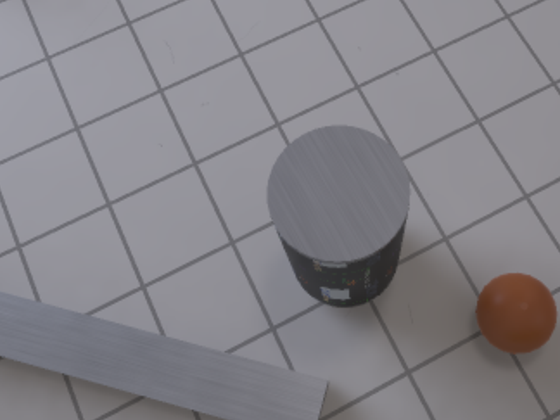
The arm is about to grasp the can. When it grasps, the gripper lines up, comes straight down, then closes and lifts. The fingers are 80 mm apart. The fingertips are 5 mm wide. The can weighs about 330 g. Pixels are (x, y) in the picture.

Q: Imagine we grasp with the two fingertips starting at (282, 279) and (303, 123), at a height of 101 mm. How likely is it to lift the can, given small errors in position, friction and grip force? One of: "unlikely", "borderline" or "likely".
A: borderline
